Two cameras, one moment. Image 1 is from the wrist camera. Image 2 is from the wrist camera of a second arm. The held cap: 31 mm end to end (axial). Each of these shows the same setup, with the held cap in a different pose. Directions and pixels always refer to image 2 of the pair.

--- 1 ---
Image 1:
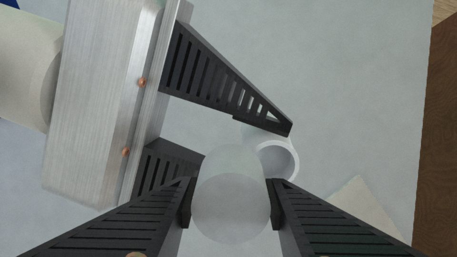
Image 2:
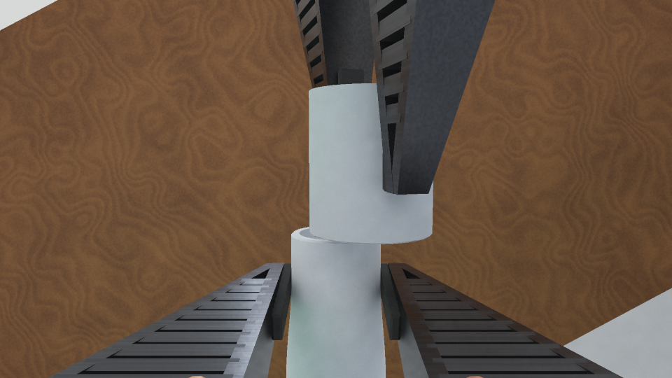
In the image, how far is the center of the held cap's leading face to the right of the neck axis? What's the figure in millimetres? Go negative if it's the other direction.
8
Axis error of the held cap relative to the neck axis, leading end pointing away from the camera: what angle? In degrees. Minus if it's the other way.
0
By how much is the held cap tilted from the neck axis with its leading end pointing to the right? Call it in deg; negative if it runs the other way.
0
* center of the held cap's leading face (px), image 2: (370, 231)
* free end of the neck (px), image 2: (336, 232)
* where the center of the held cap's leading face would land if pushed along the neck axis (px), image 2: (370, 246)

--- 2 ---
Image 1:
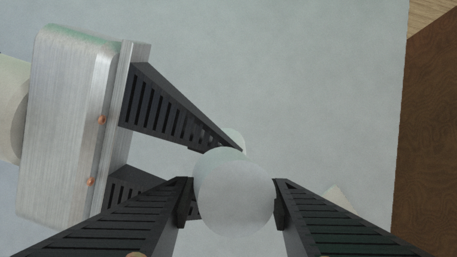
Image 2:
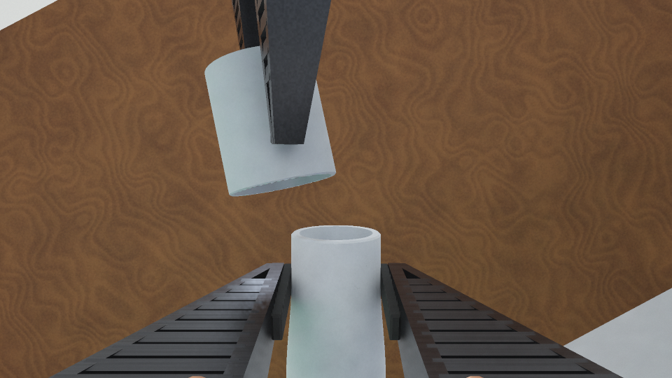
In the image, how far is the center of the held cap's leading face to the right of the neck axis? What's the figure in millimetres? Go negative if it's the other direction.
-13
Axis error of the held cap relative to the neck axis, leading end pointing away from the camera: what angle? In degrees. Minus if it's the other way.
-9
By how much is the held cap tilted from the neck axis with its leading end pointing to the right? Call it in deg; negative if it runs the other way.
12
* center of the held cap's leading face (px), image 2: (283, 185)
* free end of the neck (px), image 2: (336, 232)
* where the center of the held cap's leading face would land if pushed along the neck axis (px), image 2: (284, 234)

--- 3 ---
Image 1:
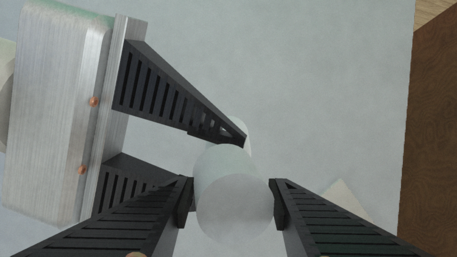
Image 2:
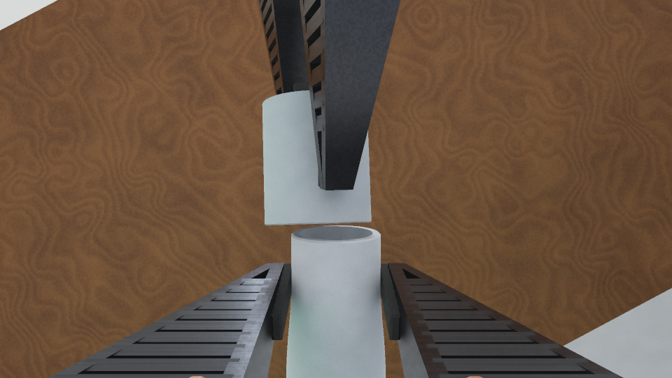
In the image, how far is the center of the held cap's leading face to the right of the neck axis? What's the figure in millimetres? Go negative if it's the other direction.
-5
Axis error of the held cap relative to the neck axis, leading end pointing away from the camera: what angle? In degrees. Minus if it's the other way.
-9
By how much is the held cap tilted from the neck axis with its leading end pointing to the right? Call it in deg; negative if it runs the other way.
2
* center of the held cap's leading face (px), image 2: (318, 223)
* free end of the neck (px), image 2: (336, 232)
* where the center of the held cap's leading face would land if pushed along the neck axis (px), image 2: (318, 234)
